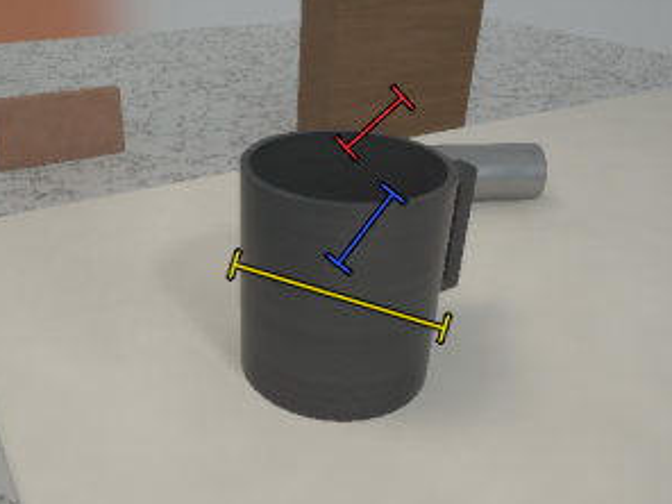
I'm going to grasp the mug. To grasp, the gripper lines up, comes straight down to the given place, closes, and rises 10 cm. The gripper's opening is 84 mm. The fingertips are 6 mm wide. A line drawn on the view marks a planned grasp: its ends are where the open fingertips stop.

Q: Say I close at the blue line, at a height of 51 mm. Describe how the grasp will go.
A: It's held firmly, and lifts cleanly.
